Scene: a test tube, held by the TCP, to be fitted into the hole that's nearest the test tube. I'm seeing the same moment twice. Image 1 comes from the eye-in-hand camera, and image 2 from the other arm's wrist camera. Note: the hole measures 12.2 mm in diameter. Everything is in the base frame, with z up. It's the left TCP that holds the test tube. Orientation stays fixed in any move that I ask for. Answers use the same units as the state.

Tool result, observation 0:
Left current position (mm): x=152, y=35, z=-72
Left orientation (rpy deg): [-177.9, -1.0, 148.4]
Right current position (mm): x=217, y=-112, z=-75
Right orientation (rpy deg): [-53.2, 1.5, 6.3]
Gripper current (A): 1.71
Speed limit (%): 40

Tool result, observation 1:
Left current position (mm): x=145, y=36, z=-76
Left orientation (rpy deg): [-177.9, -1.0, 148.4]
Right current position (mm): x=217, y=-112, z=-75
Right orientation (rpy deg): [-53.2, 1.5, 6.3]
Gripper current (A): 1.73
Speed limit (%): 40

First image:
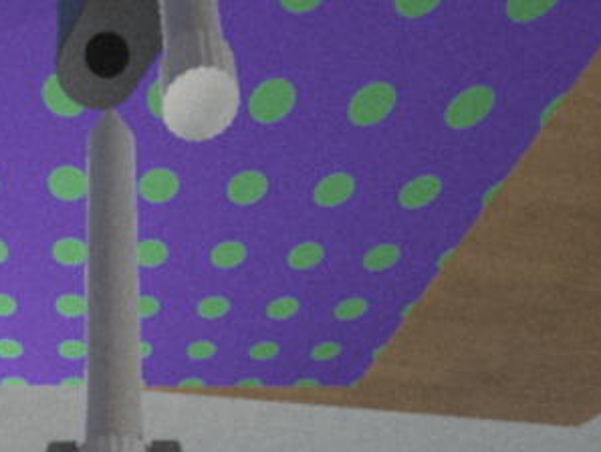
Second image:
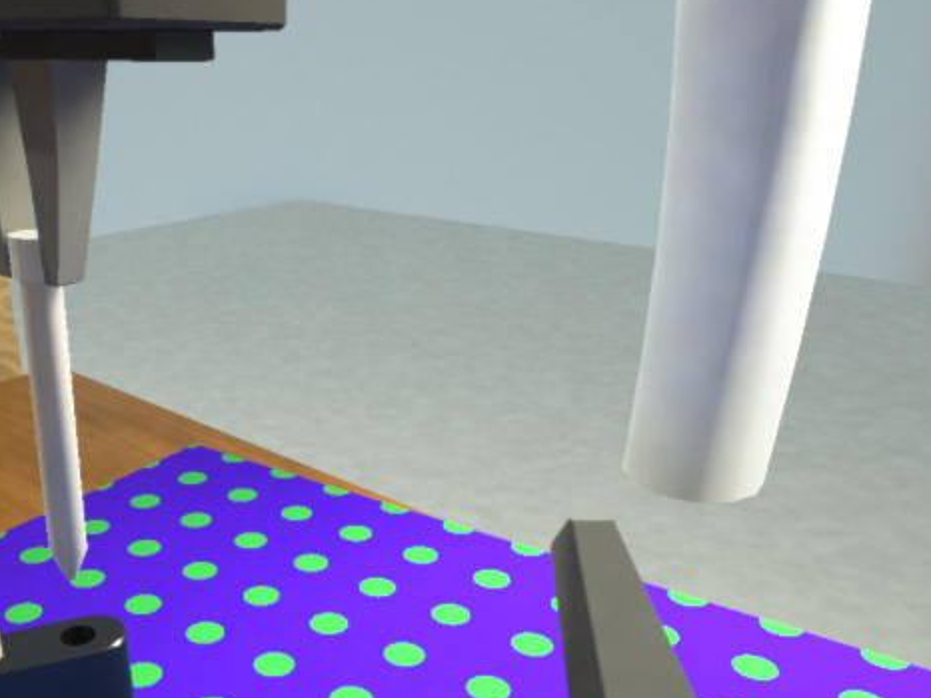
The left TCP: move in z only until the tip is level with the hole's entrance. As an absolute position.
x=145, y=36, z=-98
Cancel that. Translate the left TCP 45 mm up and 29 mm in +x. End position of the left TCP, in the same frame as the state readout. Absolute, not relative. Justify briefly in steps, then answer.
Now at x=145, y=36, z=-76
Move by x=29, y=0, z=45
x: 145 + 29 = 174
y: 36 + 0 = 36
z: -76 + 45 = -31
Answer: x=174, y=36, z=-31
